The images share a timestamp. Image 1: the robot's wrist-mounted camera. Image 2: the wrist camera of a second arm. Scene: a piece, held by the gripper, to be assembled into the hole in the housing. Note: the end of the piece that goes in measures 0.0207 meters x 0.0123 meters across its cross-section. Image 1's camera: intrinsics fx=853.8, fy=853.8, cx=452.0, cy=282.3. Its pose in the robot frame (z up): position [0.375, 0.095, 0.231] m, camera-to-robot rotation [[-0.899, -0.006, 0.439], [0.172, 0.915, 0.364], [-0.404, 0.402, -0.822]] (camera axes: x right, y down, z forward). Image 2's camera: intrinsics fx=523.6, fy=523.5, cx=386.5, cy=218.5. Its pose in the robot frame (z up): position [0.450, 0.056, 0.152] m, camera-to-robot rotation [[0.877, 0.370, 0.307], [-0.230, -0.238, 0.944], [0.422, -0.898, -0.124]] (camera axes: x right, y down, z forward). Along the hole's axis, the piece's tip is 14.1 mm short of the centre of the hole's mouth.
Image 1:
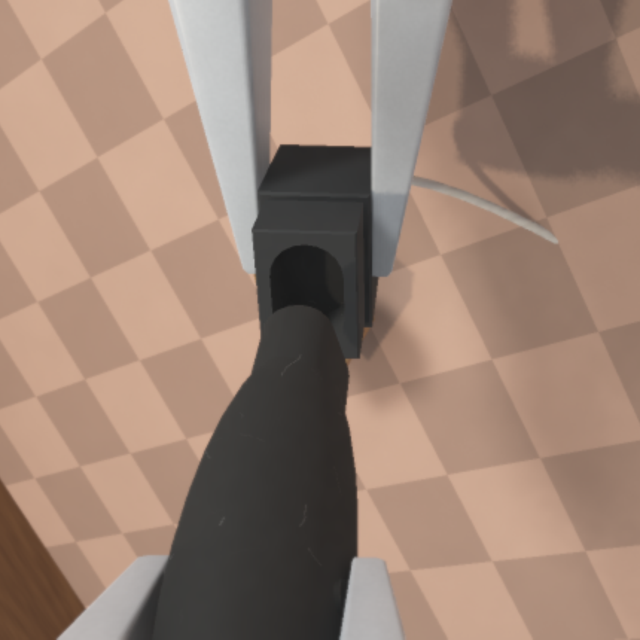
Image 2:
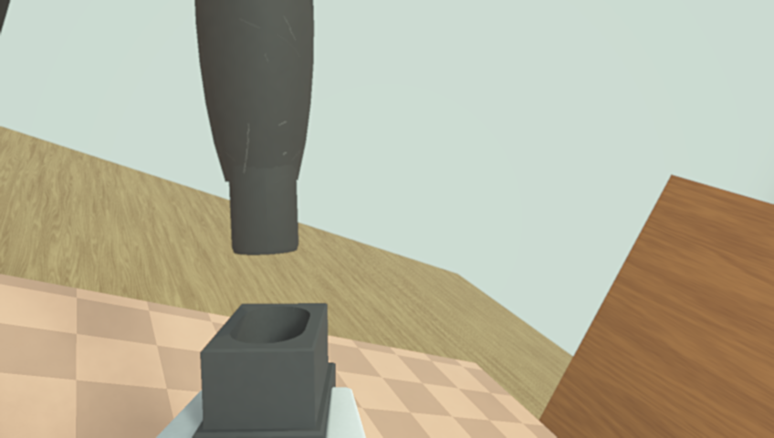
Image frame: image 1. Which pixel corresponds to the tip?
(307, 351)
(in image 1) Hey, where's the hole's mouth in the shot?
(307, 297)
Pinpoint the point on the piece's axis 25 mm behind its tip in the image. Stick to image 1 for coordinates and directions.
(289, 450)
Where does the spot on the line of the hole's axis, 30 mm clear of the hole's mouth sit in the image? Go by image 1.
(282, 391)
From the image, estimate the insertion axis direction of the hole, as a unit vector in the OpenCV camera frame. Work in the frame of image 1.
[-0.02, -0.47, 0.88]
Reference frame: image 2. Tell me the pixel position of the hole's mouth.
(272, 323)
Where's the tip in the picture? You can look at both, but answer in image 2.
(264, 248)
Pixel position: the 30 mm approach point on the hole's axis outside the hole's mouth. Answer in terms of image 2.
(268, 166)
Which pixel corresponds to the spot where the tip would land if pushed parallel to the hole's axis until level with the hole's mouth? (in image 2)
(266, 318)
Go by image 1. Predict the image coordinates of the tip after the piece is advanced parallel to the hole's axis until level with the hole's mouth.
(317, 311)
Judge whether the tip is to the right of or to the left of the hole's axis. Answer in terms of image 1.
right
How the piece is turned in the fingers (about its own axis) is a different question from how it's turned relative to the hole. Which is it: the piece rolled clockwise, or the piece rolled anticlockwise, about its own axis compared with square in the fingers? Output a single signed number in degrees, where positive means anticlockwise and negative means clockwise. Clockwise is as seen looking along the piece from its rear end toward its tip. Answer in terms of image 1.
+14.9
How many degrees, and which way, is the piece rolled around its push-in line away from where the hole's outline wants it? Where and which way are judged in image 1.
14.9° counterclockwise.
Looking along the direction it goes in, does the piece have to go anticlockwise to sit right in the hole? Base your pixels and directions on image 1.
No
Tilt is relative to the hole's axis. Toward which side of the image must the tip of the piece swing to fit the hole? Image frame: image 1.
Right
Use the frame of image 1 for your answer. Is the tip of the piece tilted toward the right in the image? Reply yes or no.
no
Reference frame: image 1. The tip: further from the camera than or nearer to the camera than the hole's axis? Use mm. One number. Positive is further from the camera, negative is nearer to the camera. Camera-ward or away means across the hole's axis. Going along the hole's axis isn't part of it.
+2.3
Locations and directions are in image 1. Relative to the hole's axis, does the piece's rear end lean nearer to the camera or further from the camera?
further
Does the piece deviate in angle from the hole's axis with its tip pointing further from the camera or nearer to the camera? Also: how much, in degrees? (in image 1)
2.7° nearer
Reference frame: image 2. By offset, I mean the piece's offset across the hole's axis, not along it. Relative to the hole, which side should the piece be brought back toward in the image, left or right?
Right
